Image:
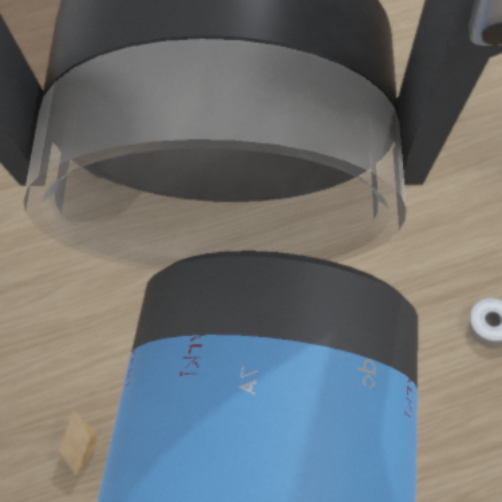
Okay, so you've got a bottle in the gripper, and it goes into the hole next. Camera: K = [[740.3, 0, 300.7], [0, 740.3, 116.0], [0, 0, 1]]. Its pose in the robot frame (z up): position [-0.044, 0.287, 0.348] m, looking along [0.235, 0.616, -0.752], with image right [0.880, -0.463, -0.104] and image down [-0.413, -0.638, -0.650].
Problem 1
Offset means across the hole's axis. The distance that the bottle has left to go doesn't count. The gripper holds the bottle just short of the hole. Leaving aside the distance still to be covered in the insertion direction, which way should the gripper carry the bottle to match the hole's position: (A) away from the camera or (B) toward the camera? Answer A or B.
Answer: B
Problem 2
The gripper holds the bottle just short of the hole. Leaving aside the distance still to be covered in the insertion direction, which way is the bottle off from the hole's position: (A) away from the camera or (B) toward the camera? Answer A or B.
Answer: A
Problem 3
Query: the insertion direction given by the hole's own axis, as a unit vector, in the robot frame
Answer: [0.47, 0.86, 0.22]
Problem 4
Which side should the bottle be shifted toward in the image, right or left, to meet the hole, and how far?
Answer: Left, 13.0 mm
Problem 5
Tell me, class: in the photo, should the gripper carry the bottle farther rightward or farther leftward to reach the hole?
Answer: It should carry it farther leftward.
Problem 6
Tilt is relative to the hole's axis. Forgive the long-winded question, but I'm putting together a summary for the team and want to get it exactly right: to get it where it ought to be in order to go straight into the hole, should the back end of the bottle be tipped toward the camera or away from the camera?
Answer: Away
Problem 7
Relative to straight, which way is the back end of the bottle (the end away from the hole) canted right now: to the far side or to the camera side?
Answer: Camera side
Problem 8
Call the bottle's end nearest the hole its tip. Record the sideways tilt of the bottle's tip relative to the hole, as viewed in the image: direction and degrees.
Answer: Right, 7°
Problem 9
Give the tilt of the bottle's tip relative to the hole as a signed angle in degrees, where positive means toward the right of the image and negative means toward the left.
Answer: +7°
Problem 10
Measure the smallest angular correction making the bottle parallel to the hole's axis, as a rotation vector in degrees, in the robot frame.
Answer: [4, -4, 6]
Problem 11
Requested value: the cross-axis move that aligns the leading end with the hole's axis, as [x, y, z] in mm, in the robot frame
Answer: [-10.5, 0.2, 21.7]
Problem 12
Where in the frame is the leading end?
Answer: (282, 302)
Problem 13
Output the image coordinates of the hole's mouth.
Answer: (219, 222)
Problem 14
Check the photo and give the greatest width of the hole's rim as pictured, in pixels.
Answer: 325 px
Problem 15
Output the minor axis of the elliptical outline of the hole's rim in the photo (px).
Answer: 115 px
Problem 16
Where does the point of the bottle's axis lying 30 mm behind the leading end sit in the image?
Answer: (263, 455)
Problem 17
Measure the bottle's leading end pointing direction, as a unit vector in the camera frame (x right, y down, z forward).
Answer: [0.10, -0.83, 0.55]
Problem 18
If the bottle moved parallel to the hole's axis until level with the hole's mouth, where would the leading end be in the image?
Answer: (282, 255)
